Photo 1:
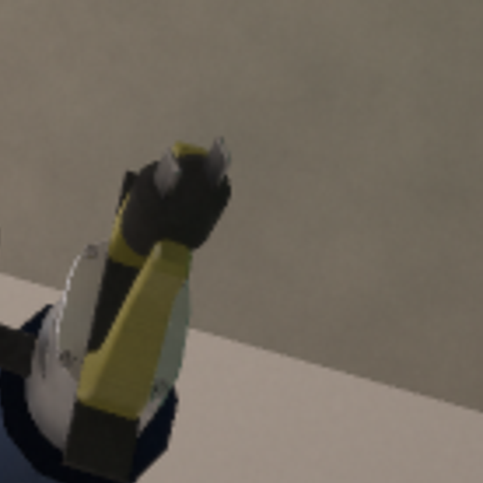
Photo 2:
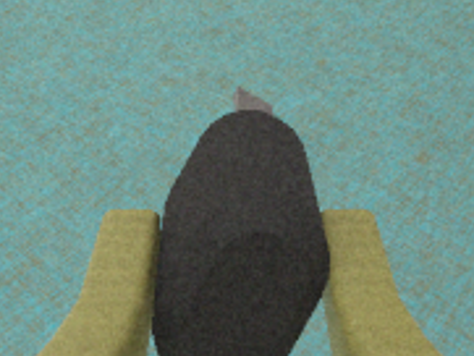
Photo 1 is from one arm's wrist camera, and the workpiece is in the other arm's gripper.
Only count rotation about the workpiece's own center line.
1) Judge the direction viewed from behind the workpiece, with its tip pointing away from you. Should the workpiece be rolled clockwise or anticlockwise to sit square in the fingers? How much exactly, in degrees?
30.2 degrees anticlockwise
